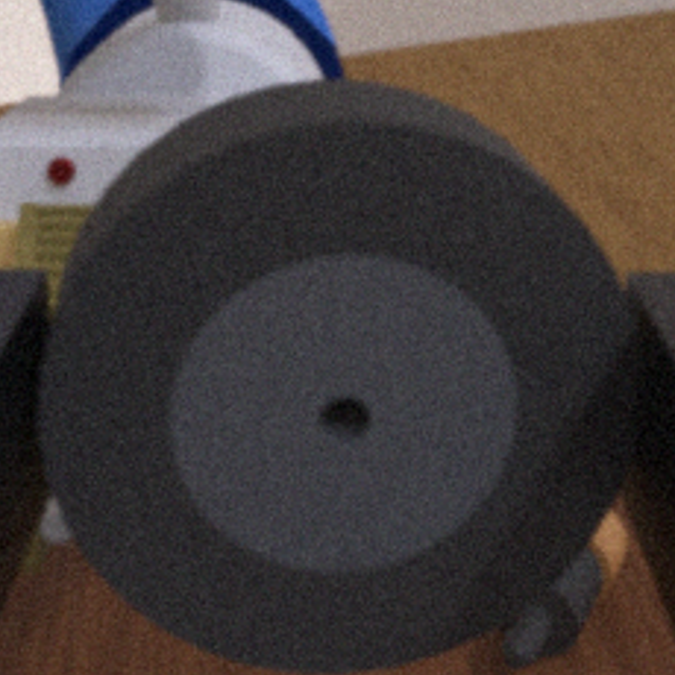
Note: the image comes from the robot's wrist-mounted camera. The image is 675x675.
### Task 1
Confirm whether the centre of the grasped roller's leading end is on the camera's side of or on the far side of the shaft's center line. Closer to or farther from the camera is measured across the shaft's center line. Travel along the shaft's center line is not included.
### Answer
camera's side
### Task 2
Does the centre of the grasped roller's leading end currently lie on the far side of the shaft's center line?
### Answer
no
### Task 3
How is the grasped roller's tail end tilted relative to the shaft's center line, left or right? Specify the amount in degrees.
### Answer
right, 6°
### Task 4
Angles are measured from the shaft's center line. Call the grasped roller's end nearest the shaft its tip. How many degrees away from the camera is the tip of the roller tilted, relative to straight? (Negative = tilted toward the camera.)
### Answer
-3°
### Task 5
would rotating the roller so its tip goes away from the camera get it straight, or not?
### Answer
yes
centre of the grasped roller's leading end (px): (324, 345)
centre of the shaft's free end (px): (56, 529)
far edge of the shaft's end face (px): (54, 542)
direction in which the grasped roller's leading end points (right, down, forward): [-0.08, -0.39, 0.92]
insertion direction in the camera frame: [0.00, -0.33, 0.95]
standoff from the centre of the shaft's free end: 3.3 mm
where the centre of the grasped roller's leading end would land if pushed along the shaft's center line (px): (324, 334)
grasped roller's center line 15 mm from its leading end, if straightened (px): (327, 401)
